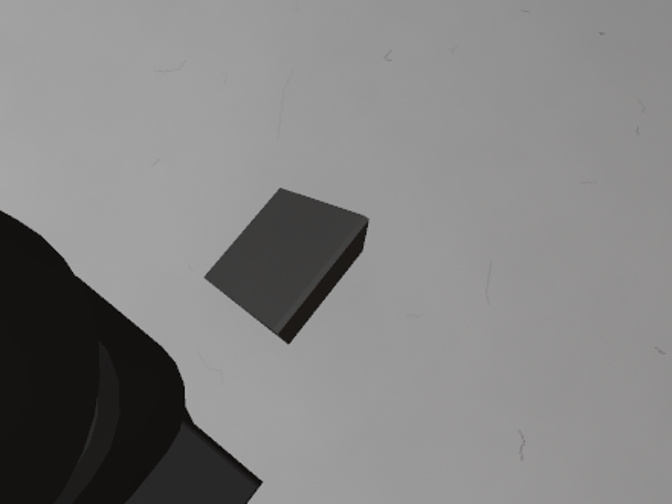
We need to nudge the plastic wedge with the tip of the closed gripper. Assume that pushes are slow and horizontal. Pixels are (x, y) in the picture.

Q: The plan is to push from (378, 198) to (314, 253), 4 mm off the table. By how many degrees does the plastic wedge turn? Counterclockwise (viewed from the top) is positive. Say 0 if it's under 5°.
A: 0
